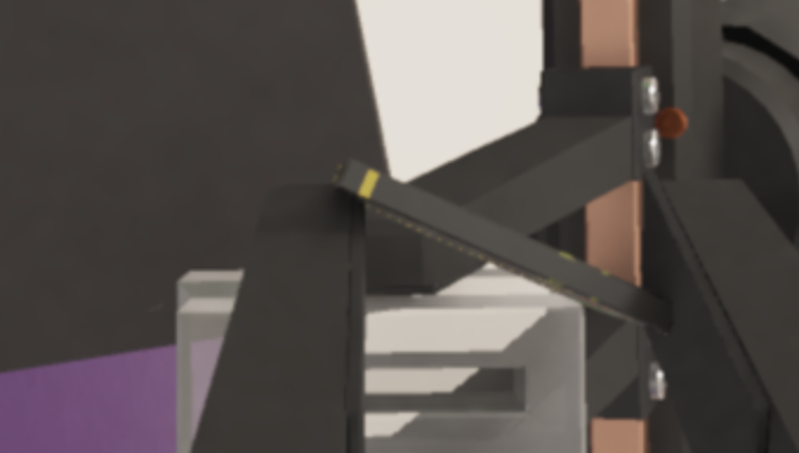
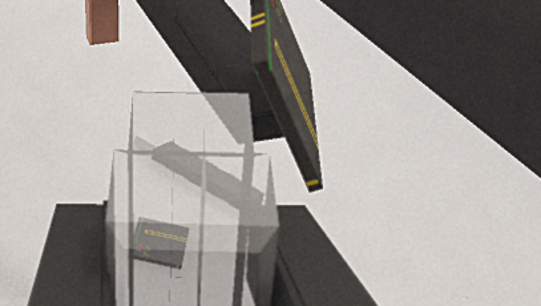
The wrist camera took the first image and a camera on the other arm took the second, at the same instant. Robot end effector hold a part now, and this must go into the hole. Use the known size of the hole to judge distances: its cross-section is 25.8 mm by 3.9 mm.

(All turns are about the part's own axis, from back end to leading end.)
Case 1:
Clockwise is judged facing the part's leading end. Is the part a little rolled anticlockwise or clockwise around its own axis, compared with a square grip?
Anticlockwise
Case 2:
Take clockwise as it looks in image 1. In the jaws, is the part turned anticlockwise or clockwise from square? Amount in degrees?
Clockwise, 24 deg
